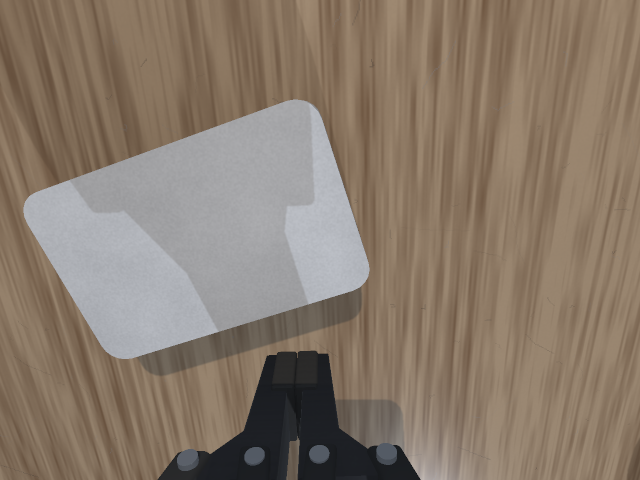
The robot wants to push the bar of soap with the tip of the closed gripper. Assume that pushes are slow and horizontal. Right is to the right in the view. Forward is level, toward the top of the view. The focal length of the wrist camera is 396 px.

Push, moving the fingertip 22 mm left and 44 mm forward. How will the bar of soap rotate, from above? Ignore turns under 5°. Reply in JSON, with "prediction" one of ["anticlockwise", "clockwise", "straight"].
{"prediction": "straight"}
